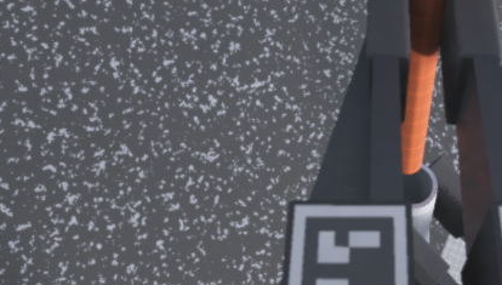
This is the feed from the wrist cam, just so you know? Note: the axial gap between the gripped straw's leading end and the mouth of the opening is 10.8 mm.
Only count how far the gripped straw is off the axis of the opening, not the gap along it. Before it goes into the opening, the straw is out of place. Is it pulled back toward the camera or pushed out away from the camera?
Pushed out

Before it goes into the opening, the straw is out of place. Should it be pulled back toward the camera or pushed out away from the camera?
Pulled back

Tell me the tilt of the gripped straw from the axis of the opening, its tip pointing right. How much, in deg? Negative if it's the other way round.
0

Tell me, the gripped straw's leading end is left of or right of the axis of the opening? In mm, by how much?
left, 2 mm

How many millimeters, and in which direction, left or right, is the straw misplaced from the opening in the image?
2 mm, left

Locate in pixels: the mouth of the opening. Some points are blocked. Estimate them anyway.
(412, 184)

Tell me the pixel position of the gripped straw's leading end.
(407, 160)

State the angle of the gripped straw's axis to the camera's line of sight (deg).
27°

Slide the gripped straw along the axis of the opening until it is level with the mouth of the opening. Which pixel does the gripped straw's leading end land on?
(406, 176)

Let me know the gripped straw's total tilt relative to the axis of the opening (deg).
0°
